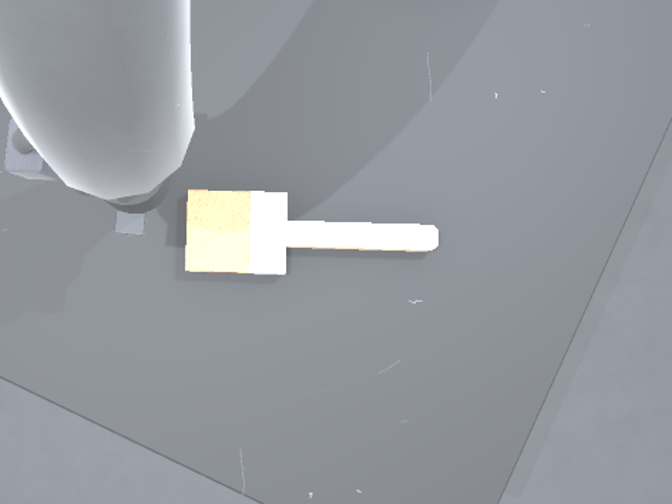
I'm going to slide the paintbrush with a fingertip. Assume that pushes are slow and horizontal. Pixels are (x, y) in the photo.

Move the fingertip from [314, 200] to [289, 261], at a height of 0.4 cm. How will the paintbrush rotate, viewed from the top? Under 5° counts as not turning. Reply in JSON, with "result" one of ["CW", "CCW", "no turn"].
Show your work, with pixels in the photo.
In the photo, it goes mostly down.
The center of mass is at [280, 233].
The push's line passes right of the center of mass.
Pushing down, right of the center of mass, turns it clockwise.
Answer: {"result": "CW"}
